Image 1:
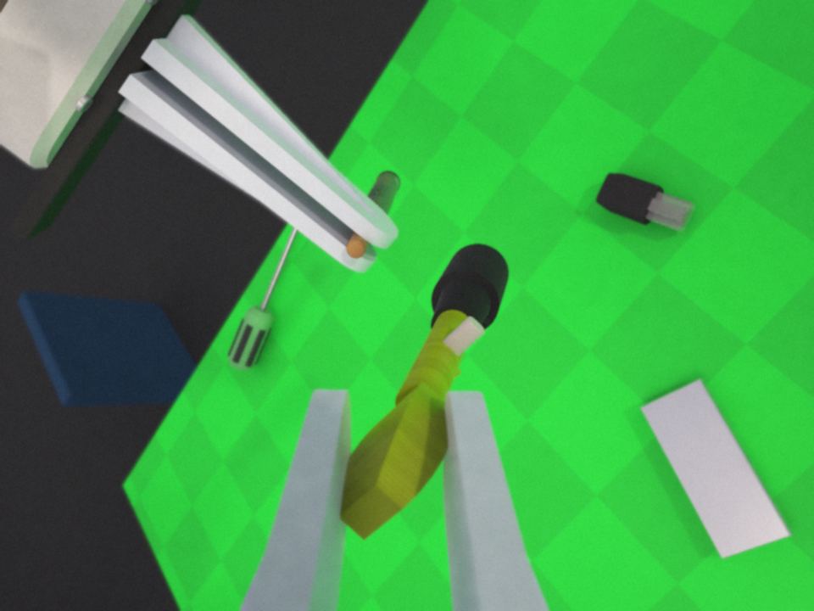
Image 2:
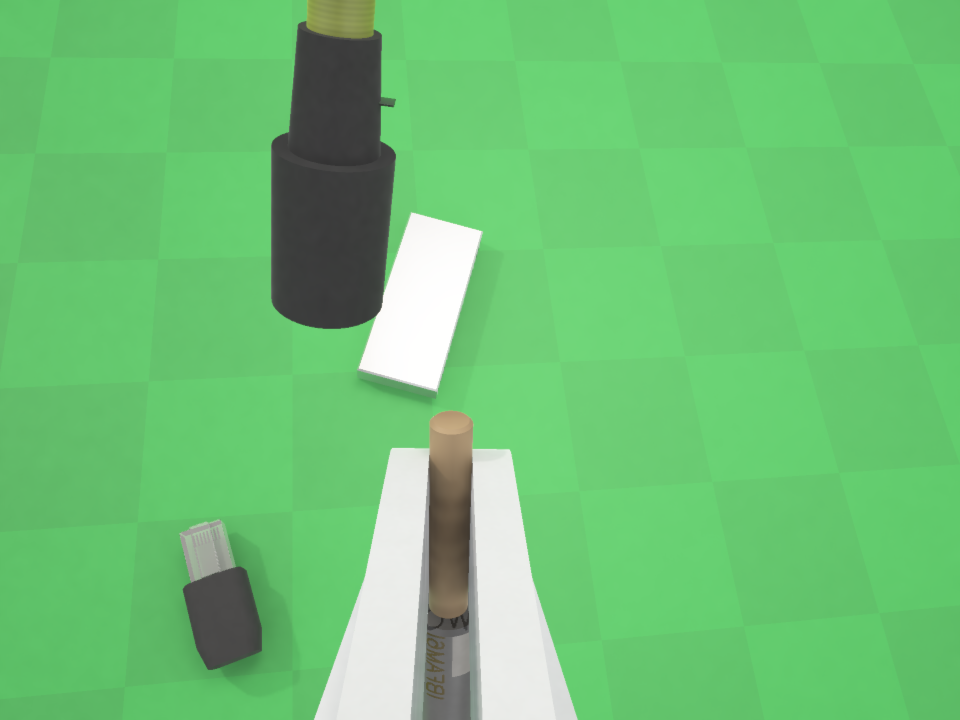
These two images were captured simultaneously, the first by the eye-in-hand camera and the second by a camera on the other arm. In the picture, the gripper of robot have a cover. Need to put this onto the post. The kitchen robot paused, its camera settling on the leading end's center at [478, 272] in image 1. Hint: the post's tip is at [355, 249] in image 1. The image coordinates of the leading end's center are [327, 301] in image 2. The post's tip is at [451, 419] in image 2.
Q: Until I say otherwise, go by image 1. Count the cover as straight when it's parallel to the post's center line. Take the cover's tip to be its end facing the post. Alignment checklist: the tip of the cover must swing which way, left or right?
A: left
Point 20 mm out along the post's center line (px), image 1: [344, 272]
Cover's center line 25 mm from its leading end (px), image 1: [463, 305]
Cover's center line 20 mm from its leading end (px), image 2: [333, 174]
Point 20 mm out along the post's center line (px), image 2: [453, 260]
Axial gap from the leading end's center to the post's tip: 0.3 cm
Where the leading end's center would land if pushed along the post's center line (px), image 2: [328, 322]
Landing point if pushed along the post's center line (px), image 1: [478, 268]

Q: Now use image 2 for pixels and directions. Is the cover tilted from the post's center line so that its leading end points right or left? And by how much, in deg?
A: 6° left

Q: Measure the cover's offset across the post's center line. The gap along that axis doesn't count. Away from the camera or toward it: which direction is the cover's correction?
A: Toward the camera.

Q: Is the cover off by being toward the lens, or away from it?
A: Away from the lens, 30 mm.
